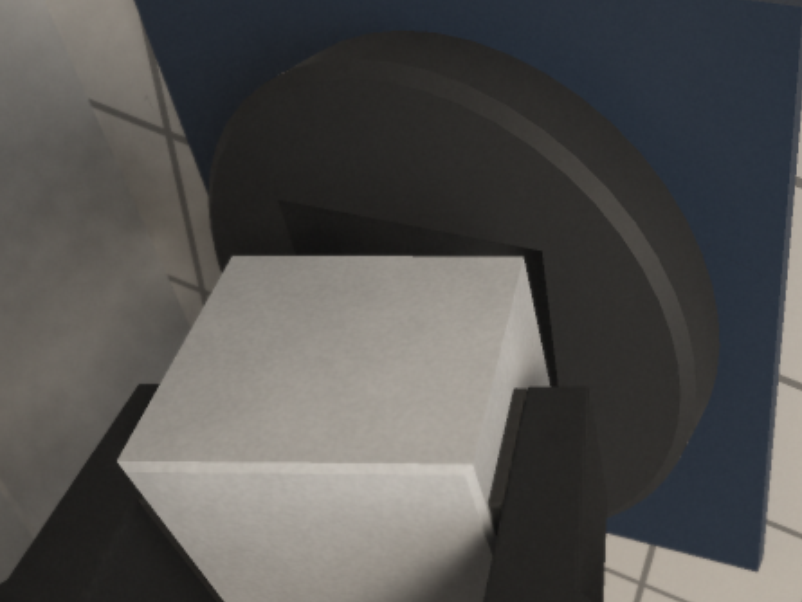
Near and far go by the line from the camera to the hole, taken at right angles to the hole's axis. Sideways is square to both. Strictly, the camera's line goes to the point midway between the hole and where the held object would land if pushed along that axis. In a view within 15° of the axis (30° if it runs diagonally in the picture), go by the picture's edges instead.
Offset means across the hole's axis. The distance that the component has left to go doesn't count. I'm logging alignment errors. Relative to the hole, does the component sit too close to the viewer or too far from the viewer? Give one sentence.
It sits too close to the viewer.
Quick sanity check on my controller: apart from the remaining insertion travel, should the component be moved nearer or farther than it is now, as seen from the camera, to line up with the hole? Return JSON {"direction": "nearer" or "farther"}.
{"direction": "farther"}
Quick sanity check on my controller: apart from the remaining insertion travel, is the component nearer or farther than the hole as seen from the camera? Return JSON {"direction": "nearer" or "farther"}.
{"direction": "nearer"}
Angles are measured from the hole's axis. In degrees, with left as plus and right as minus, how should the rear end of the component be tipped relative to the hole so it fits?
+17°
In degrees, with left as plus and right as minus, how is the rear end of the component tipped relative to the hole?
-17°
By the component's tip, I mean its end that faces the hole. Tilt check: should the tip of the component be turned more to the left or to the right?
right
